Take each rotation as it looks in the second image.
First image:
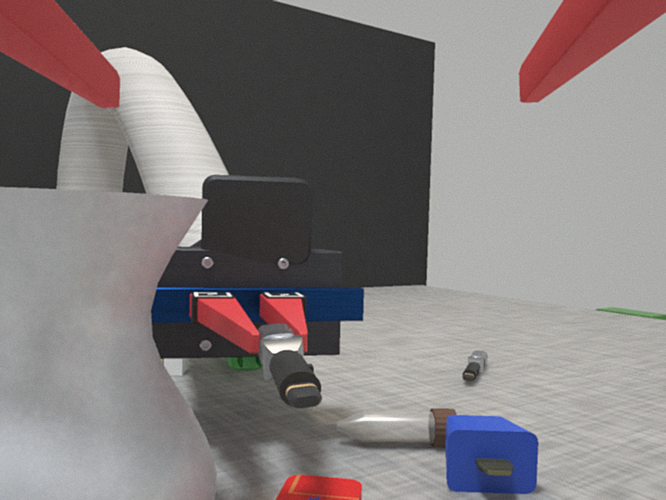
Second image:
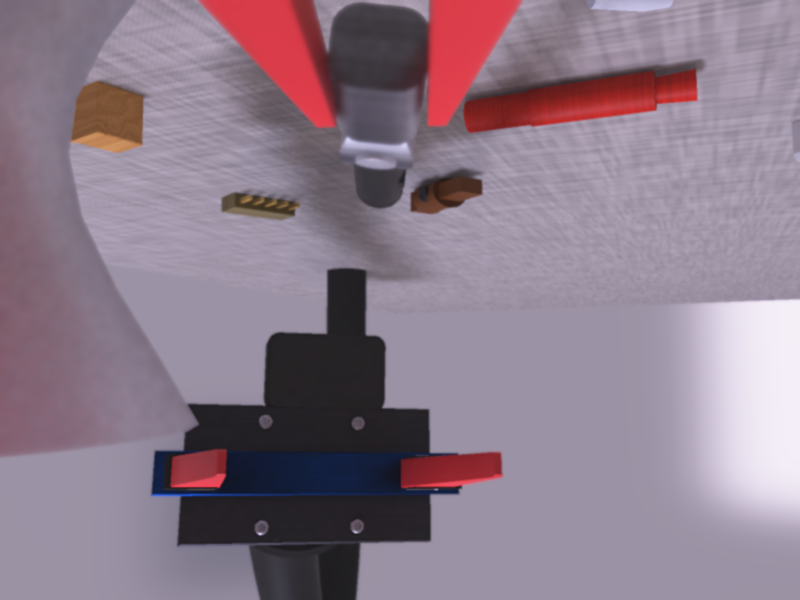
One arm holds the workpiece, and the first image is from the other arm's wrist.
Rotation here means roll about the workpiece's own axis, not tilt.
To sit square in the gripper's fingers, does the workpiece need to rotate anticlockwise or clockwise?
Anticlockwise
